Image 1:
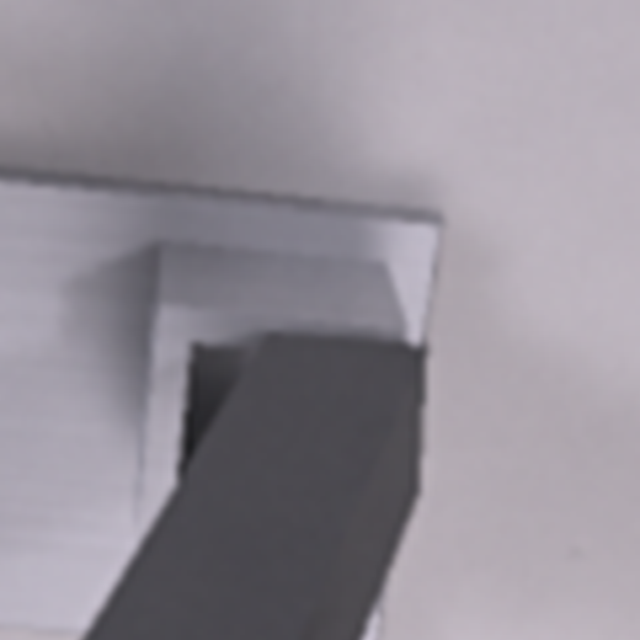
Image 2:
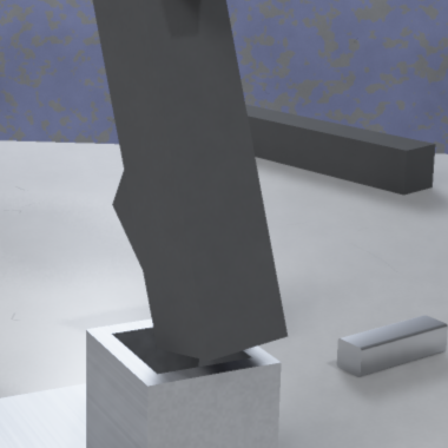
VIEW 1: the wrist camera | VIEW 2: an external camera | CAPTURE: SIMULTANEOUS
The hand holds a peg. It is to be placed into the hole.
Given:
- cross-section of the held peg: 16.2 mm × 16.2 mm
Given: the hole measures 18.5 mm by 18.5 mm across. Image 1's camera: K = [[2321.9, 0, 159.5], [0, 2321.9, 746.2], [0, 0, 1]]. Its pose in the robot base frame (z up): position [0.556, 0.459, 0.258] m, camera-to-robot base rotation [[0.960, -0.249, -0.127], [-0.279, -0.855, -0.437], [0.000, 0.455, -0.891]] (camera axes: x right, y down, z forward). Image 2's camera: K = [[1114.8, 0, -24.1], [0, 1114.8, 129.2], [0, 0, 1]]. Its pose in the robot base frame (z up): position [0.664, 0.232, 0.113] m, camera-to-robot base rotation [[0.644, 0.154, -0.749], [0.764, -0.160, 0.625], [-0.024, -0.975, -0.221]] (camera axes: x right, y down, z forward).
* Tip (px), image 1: (345, 413)
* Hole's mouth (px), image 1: (269, 436)
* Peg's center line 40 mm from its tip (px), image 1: (260, 586)
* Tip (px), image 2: (221, 342)
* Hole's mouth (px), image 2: (179, 345)
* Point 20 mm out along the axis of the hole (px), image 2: (181, 238)
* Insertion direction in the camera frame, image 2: [0.02, 0.98, 0.22]
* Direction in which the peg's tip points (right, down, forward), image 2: [0.18, 0.98, 0.01]
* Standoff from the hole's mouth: 2.7 mm
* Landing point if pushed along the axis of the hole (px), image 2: (220, 357)
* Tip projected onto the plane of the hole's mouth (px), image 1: (343, 404)

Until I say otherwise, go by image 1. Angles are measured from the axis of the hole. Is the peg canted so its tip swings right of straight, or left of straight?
Right

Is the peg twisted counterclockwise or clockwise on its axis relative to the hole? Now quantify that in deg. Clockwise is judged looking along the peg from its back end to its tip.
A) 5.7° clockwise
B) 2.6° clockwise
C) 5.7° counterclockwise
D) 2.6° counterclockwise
C

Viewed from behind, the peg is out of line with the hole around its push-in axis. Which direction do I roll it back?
Clockwise

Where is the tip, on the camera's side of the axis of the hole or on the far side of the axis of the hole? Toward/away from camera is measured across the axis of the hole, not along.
Camera's side

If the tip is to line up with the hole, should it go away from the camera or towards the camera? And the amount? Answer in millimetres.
Away, 2.0 mm

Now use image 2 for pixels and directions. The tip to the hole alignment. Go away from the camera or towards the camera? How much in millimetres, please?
Away, 4.1 mm

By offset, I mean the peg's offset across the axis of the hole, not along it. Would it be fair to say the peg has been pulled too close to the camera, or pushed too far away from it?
pulled
